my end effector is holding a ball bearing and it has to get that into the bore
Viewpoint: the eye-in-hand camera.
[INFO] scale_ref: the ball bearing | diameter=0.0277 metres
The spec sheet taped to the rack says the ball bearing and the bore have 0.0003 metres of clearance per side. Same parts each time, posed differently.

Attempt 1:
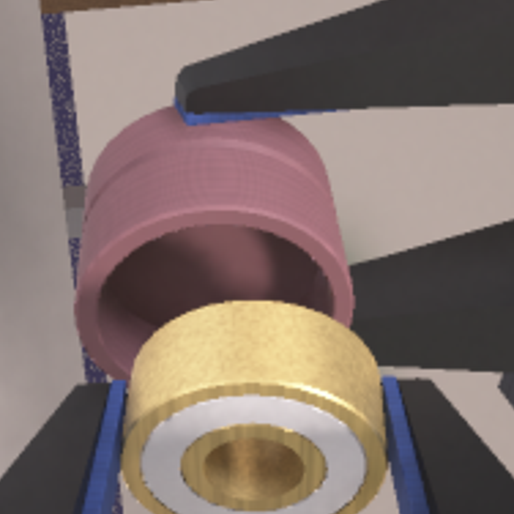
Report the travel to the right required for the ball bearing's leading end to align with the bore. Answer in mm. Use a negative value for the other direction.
-4
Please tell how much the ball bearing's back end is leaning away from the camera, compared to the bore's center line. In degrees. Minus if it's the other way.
1
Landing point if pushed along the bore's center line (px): (248, 314)

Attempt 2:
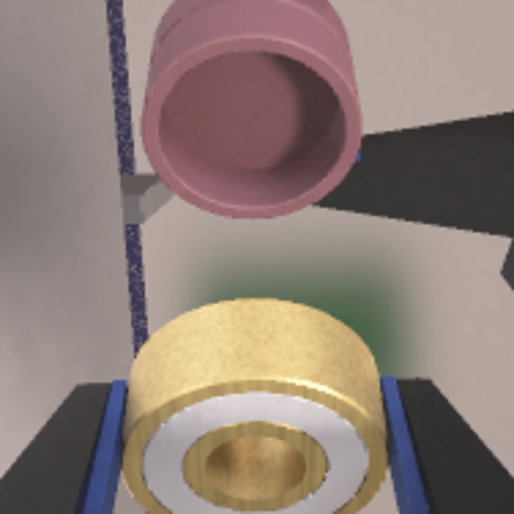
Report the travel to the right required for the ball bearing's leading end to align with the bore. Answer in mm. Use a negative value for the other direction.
0
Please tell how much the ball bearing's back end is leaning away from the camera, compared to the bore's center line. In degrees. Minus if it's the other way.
0
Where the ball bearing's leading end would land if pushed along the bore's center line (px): (251, 135)
